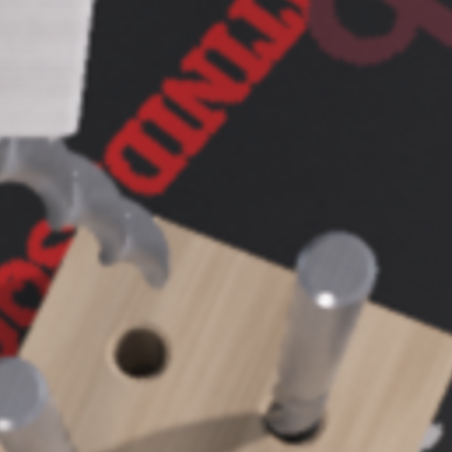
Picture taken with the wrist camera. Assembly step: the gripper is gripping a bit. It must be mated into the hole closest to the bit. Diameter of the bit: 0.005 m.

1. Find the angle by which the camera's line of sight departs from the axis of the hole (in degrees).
13°
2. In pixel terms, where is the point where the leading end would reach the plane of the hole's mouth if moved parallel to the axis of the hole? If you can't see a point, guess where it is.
[162, 364]
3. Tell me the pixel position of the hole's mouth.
[139, 352]
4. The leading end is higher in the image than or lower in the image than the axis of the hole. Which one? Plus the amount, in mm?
Lower, 1 mm
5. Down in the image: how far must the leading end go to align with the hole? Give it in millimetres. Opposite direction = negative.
-1
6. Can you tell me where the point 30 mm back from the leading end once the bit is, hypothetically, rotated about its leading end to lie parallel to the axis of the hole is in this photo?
[135, 121]
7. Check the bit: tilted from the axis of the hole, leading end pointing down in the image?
No
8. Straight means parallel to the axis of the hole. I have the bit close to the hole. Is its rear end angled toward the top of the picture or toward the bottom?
Bottom
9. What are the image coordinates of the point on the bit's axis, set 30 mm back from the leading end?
[29, 162]
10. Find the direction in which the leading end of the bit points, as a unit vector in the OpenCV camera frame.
[0.39, 0.11, 0.92]
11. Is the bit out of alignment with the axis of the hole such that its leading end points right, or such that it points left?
Right
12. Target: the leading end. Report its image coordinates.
[150, 260]
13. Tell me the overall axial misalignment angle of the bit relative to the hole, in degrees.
13°
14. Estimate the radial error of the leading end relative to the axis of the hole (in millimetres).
3 mm
